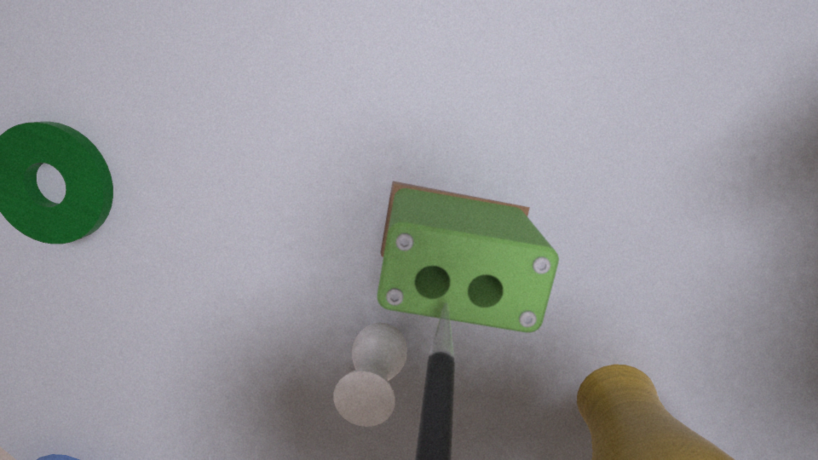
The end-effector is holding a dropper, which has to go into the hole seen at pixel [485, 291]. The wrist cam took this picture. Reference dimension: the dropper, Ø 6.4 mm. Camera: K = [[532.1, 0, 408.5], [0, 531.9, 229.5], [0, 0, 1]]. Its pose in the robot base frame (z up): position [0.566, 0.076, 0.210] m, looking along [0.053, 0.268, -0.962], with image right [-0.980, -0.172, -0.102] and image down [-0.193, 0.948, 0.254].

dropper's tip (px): (446, 304)
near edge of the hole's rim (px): (481, 274)
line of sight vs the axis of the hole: 23°
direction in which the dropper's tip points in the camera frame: [0.10, -0.32, 0.94]
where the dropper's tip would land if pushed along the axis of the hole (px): (444, 293)
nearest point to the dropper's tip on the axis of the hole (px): (489, 302)
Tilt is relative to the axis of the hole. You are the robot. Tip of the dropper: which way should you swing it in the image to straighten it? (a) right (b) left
b
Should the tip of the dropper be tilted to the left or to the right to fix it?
The tip should be tilted to the left.
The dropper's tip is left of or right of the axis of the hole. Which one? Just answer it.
left
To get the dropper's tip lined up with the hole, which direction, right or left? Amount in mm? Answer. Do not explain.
right, 12.3 mm
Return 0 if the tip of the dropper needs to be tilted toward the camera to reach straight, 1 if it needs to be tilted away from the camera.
1
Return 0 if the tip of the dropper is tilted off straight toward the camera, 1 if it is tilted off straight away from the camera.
0
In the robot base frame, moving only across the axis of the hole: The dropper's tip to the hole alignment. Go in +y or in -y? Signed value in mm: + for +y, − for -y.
-2.8
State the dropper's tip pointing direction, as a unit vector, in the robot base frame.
[0.01, -0.07, -1.00]
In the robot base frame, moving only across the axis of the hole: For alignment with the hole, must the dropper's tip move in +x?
no
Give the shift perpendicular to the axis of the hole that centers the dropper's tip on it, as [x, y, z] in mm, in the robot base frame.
[-12.2, -2.8, -1.1]
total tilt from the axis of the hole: 6°
